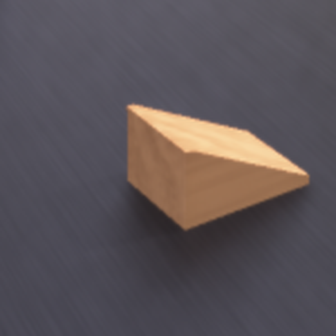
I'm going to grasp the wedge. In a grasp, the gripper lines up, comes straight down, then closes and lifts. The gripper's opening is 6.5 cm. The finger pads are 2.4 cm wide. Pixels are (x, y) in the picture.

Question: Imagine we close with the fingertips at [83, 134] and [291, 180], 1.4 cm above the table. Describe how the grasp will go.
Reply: It slips out of the fingers as they lift.
